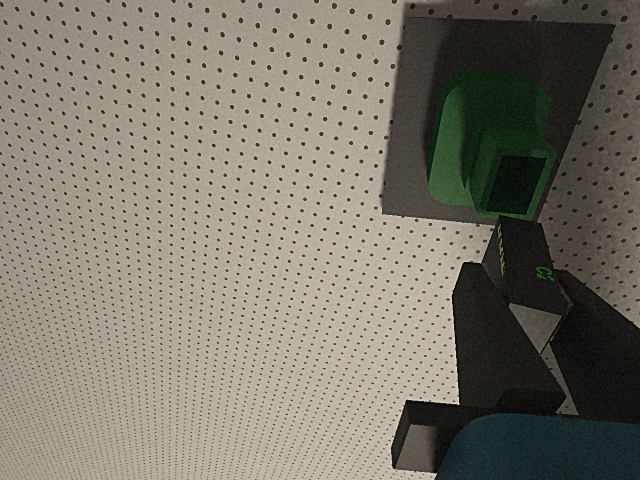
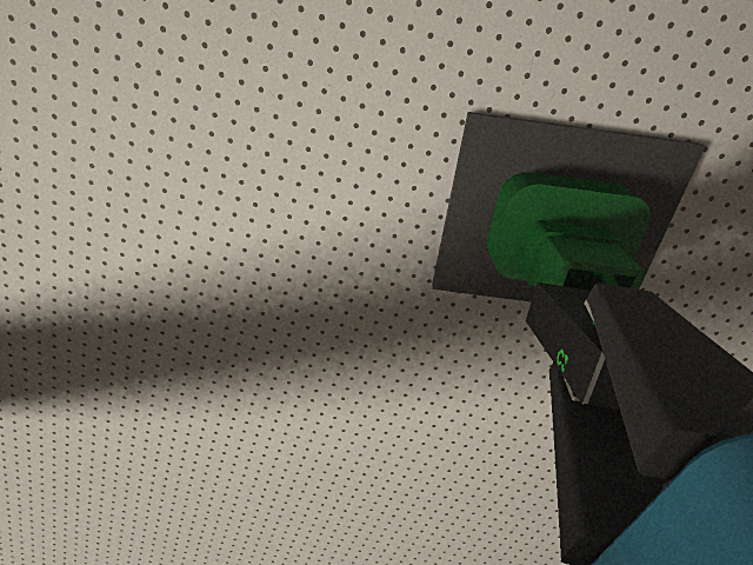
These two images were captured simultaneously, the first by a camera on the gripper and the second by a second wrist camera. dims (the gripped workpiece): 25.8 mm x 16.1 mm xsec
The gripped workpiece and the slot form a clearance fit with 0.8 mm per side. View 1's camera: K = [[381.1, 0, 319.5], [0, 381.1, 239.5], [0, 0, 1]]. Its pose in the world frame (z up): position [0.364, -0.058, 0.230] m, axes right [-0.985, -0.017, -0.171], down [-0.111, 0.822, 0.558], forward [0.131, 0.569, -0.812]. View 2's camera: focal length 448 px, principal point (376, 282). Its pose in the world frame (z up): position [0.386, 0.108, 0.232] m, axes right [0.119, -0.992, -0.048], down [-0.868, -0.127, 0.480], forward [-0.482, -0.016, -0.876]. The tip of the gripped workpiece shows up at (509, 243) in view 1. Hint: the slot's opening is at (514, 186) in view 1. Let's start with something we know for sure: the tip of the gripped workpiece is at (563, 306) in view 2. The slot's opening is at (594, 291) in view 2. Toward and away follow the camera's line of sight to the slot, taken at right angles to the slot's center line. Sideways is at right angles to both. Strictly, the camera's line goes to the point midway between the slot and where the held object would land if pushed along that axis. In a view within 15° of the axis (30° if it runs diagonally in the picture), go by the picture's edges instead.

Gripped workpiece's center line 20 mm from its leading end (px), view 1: (512, 271)
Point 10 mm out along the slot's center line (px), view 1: (520, 196)
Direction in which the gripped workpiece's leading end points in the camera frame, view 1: [0.32, -0.53, 0.79]
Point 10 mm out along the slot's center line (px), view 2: (604, 304)
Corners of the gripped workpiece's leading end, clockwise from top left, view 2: (538, 283), (601, 293), (588, 328), (527, 318)
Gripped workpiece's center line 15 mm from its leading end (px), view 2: (579, 323)
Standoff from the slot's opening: 17.3 mm
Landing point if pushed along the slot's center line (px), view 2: (550, 284)
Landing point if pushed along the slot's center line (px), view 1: (500, 222)
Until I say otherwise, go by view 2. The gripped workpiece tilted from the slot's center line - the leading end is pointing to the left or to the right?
Left
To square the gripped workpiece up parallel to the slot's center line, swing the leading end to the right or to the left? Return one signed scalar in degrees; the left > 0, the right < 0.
-7
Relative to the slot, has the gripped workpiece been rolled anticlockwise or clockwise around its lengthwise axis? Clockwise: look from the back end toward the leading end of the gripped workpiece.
Clockwise
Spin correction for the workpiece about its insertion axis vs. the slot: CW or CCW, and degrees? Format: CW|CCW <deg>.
CCW 2
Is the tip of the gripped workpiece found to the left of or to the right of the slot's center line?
Left
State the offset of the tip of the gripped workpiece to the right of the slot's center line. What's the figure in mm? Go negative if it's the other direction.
-12.7
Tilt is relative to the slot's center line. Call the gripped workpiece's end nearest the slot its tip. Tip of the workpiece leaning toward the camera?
No
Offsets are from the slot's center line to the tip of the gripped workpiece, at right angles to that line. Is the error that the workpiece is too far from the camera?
No
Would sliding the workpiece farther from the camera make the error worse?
No
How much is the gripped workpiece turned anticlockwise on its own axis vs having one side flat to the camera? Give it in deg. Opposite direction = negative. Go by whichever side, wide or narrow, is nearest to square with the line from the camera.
35
